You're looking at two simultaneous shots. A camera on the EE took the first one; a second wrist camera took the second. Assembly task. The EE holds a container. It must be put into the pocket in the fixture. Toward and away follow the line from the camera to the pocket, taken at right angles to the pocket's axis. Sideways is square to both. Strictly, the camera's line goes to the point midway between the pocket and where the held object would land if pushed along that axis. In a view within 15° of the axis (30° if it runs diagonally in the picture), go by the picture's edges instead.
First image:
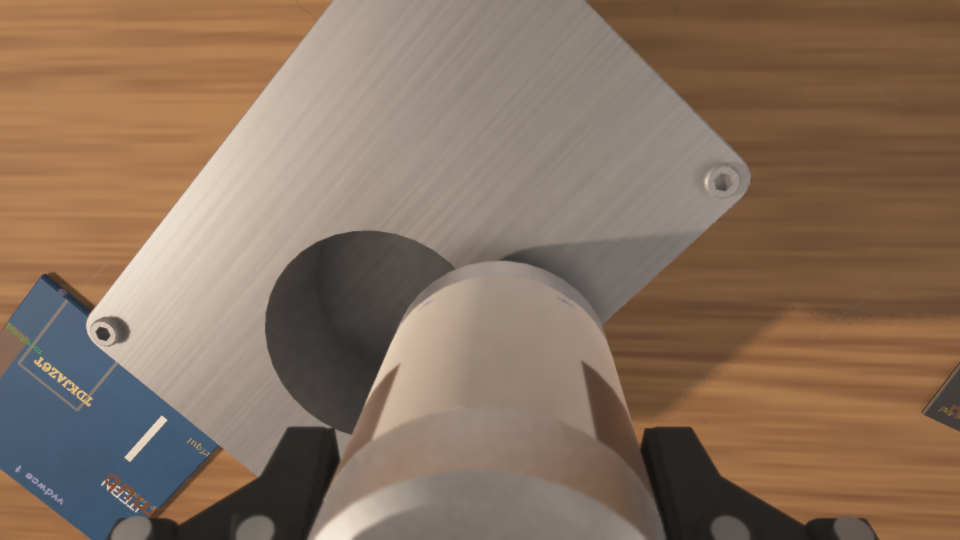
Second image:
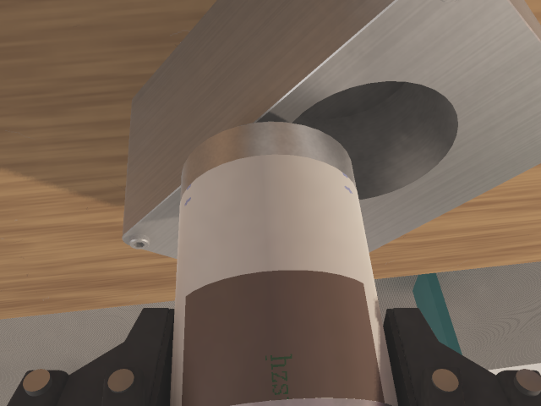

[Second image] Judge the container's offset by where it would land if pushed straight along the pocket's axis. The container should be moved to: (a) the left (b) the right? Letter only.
b
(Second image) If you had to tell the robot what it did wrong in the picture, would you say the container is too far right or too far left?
I'd say it's too far left.
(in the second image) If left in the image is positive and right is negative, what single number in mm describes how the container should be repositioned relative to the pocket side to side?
-27 mm
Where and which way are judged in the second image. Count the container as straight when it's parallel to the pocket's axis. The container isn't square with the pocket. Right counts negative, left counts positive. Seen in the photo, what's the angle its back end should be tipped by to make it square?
-3°
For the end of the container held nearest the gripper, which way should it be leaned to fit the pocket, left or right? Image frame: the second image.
right
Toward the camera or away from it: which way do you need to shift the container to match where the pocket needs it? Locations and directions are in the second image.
Away
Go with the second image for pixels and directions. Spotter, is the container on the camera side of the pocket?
Yes
